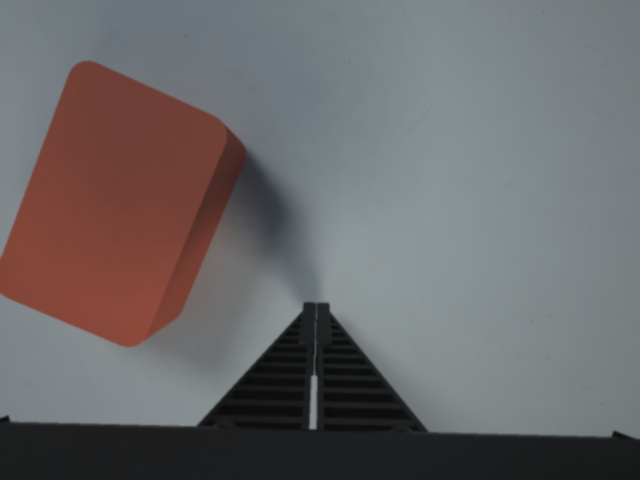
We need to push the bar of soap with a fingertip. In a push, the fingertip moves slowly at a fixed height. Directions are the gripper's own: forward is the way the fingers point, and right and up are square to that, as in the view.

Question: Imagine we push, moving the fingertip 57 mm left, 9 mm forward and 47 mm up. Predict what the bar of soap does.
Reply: It slides, and turns counterclockwise by about 15° (seen from above).

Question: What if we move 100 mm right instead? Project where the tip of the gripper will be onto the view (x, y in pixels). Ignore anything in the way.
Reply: (536, 321)

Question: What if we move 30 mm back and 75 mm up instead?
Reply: (321, 130)
